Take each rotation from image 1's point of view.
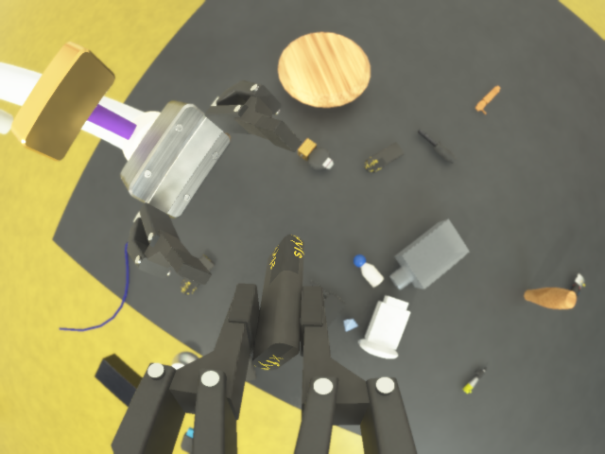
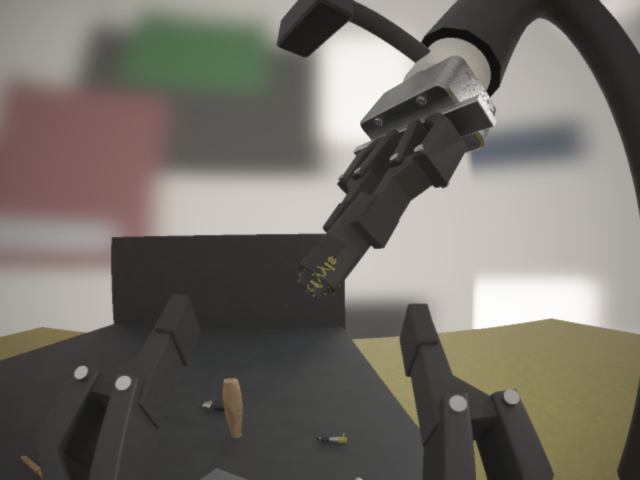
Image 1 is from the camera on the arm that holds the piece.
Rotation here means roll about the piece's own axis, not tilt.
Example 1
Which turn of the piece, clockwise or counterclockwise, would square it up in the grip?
counterclockwise
